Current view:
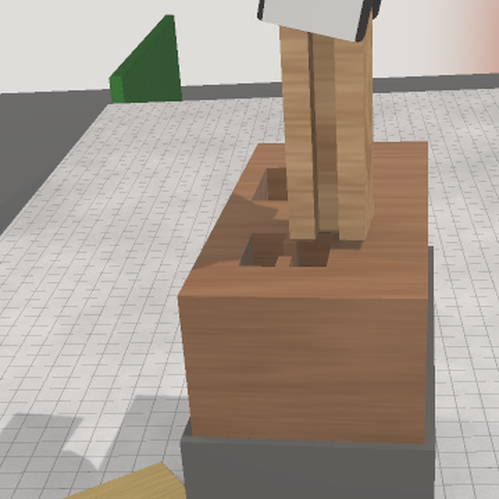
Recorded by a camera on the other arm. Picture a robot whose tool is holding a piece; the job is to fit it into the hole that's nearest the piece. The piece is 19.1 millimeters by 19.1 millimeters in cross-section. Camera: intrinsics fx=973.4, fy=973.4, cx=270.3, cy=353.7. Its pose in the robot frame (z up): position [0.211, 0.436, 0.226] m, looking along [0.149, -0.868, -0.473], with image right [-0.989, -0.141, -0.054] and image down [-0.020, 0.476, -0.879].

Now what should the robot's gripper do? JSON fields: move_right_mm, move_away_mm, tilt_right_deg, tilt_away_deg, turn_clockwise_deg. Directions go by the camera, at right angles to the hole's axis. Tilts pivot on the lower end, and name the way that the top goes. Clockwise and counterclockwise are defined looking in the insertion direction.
{"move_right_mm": -11.8, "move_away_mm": -8.6, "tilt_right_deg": 0, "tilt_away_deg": 0, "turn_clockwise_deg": -4}
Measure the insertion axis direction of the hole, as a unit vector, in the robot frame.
[0.00, 0.00, -1.00]
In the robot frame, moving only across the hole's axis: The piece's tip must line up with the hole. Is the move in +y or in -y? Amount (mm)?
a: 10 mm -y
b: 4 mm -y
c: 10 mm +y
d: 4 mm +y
c
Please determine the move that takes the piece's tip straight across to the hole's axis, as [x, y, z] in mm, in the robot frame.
[10.7, 9.9, 0.0]
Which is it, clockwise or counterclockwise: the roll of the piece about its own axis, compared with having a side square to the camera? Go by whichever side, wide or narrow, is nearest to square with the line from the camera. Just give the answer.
Clockwise
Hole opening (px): (287,249)
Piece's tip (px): (332,229)
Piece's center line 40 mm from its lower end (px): (328,73)
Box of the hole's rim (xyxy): [238, 233, 333, 266]
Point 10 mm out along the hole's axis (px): (285,212)
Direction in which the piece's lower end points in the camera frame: [0.06, 0.88, 0.47]
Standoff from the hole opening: 2 mm
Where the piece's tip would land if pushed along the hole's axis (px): (333,235)
